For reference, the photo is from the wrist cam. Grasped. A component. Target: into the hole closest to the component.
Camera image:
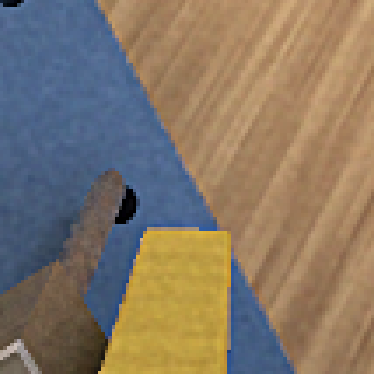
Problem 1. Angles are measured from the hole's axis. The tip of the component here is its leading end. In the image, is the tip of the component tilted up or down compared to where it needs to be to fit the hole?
up
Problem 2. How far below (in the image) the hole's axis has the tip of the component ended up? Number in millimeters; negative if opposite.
-2.5
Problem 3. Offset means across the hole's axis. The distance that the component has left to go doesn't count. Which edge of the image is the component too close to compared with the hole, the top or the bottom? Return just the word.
top
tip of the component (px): x=112, y=181
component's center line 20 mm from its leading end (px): x=81, y=252
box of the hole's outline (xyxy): [102, 185, 137, 224]
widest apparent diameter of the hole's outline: 40 px
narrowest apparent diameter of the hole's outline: 35 px
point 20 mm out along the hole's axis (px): x=98, y=195
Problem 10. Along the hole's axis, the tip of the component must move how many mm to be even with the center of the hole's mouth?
Unclear from nearly end-on: probably 4 to 22 mm. A look from the side would settle it.
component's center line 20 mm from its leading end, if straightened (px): x=88, y=168
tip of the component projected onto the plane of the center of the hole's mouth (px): x=120, y=186
